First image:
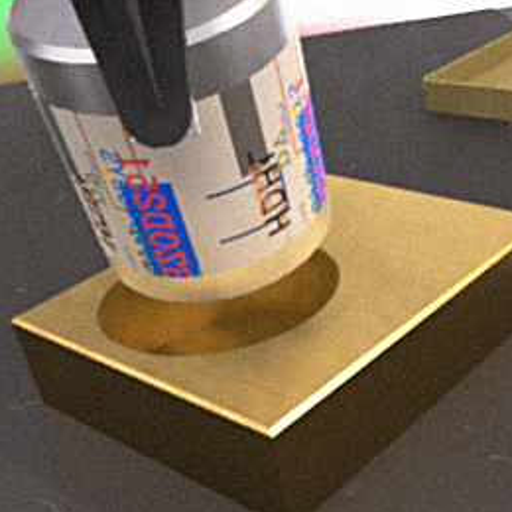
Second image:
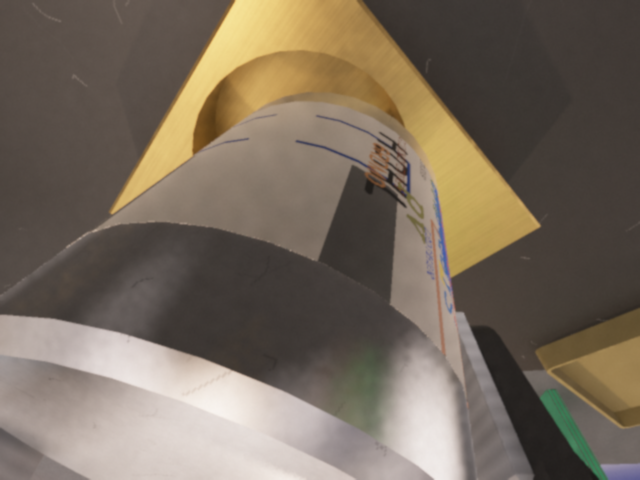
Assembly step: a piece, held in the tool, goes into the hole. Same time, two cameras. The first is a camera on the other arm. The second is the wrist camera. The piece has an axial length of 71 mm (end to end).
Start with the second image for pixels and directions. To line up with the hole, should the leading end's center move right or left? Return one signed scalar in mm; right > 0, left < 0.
-7
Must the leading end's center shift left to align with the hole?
yes
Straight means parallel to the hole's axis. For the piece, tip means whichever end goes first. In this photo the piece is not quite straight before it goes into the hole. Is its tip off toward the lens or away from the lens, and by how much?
Away from the lens, 2°
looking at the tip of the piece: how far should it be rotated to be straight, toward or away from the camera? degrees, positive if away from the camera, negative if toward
-2°
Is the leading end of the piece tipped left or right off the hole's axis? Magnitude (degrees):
14° right
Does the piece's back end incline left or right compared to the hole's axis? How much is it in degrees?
14° left
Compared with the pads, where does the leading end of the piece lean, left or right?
right
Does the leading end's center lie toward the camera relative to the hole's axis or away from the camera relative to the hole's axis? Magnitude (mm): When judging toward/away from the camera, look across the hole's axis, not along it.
3 mm away
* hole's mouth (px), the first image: (219,289)
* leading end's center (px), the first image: (221,229)
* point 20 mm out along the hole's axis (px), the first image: (204,226)
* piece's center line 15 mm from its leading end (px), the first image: (207,186)
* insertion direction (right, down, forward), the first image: [0.11, 0.81, 0.57]
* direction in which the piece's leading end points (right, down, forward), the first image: [0.12, 0.65, 0.75]
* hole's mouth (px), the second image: (301,172)
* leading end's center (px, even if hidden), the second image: (323,206)
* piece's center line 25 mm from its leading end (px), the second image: (300,259)
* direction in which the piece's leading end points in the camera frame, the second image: [0.24, -0.60, 0.76]
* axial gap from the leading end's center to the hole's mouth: 15 mm
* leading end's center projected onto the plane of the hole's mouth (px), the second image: (322,181)
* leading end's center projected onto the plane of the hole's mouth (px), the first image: (231,276)
